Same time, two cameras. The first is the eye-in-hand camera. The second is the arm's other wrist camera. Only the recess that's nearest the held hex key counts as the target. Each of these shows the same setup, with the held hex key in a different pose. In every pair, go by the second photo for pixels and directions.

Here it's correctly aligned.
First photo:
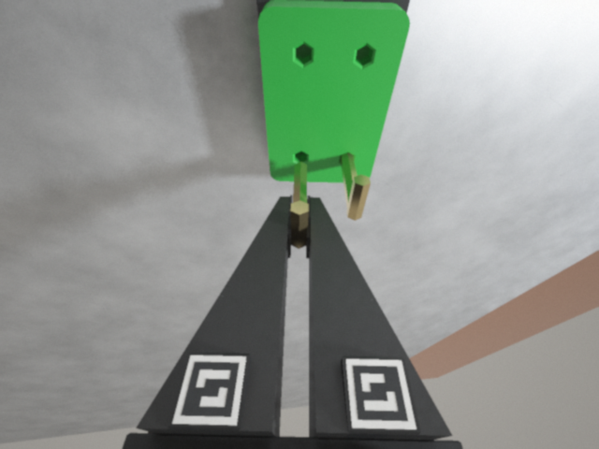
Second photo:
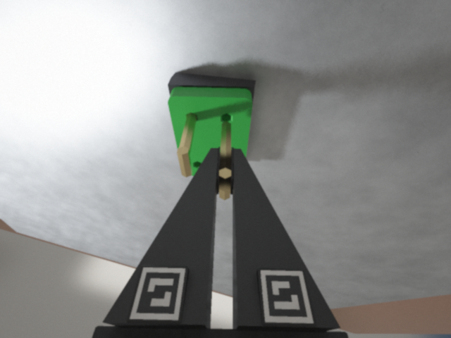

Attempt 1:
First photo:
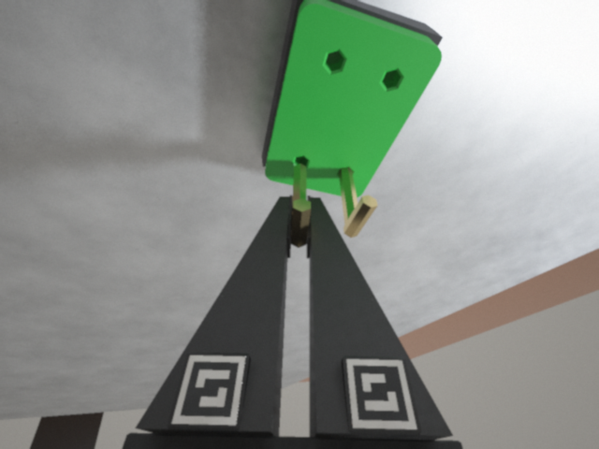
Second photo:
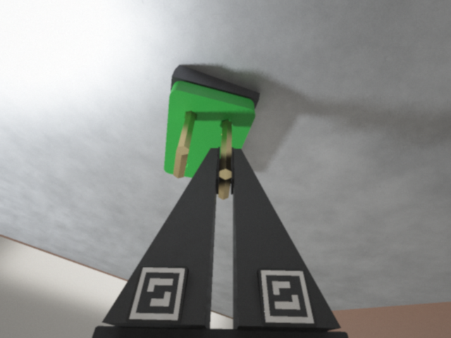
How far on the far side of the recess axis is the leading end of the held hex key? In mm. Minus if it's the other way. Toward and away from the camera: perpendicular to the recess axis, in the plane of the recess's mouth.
-2.7
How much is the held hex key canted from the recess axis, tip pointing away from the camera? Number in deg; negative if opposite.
-3
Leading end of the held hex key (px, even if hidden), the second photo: (227, 123)
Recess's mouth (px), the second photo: (226, 124)
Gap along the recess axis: 2.6 mm

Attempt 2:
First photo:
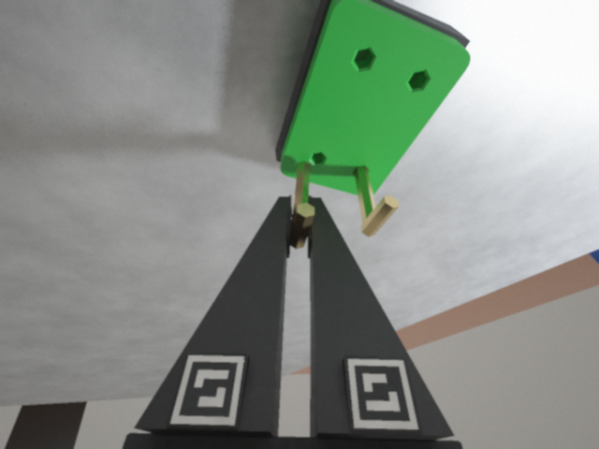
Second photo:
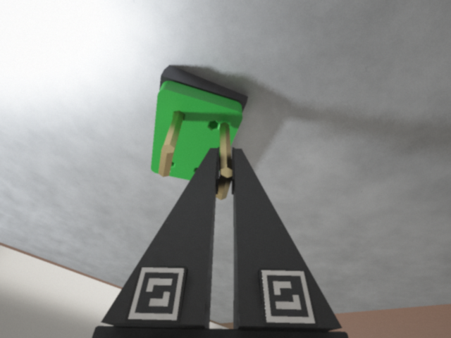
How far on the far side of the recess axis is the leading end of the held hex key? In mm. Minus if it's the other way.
-2.9
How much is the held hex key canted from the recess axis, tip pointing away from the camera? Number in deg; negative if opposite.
0
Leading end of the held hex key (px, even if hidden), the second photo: (224, 126)
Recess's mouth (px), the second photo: (213, 125)
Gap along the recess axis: 3.7 mm

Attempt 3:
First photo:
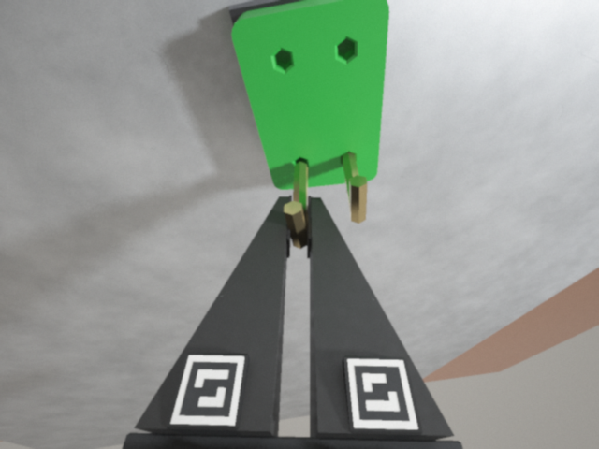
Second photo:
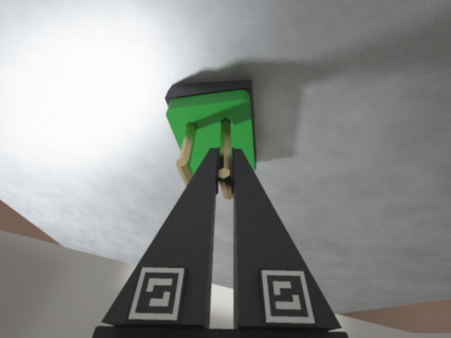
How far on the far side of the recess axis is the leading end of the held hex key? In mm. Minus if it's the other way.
0.0
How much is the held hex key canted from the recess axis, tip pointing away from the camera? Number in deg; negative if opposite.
0
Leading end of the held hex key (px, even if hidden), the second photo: (226, 125)
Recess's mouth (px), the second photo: (226, 123)
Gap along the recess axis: 2.8 mm
